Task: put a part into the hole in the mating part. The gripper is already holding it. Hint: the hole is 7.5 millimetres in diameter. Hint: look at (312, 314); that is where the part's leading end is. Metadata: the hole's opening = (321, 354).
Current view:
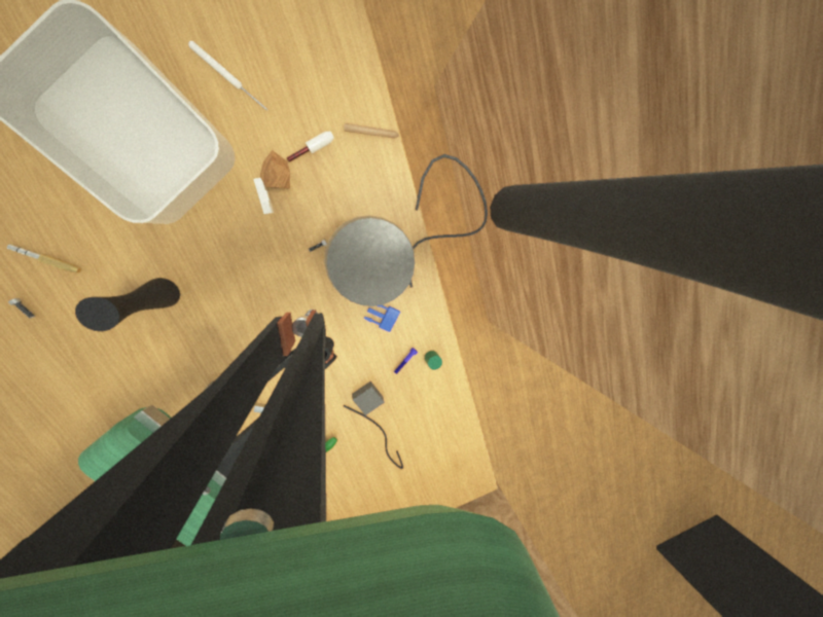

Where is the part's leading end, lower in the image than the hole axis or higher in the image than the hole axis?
Higher
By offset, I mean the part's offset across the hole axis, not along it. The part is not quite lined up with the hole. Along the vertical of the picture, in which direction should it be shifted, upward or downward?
Downward
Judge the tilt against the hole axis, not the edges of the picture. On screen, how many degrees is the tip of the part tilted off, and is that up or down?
3°, up
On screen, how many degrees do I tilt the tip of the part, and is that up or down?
3°, down
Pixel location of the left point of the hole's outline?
(315, 355)
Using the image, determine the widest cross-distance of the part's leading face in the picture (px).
11
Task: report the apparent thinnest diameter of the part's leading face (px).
10
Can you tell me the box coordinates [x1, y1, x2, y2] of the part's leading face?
[306, 309, 318, 319]
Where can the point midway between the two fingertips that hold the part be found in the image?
(303, 325)
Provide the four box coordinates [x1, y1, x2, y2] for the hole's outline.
[315, 349, 327, 360]
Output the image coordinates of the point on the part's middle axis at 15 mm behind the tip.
(306, 321)
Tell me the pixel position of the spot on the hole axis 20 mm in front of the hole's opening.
(315, 366)
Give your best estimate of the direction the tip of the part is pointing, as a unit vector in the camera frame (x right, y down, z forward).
[-0.14, -0.23, 0.96]
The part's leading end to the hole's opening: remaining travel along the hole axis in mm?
21 mm
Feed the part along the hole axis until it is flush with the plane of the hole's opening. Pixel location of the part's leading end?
(319, 307)
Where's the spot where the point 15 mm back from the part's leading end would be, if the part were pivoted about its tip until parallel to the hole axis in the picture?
(306, 320)
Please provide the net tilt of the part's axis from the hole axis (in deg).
3
